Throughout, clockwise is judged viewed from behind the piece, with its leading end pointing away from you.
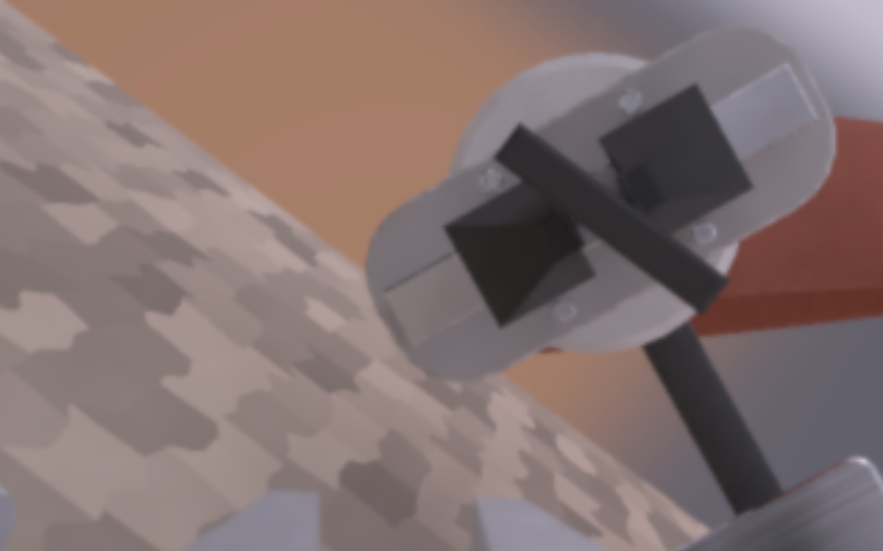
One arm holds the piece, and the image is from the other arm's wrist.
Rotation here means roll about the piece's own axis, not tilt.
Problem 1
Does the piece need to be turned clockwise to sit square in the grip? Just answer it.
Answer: No

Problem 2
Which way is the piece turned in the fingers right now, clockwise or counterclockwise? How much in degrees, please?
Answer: Clockwise, 24°
